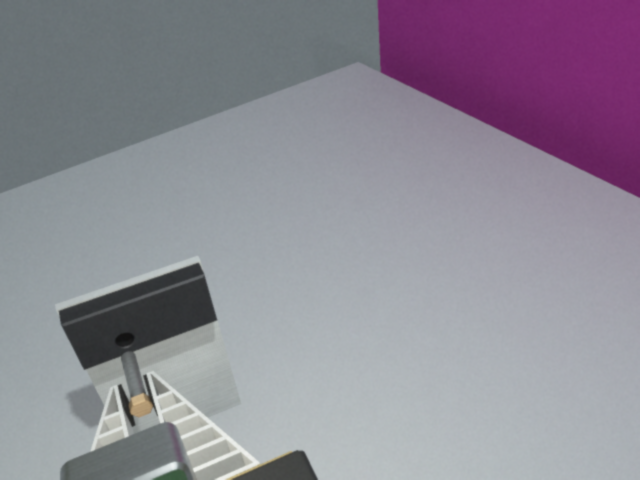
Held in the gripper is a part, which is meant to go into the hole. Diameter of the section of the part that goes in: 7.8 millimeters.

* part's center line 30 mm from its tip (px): (138, 396)
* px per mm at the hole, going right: 1.9
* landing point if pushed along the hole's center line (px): (123, 338)
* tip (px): (128, 356)
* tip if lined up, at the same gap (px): (129, 358)
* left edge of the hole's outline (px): (115, 343)
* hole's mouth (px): (125, 340)
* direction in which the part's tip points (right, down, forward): [-0.40, -0.54, 0.74]

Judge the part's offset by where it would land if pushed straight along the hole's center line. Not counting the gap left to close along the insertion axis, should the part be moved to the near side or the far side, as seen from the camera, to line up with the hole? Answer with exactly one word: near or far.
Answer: far
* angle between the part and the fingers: 0°
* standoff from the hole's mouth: 15.4 mm
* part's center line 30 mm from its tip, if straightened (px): (138, 396)
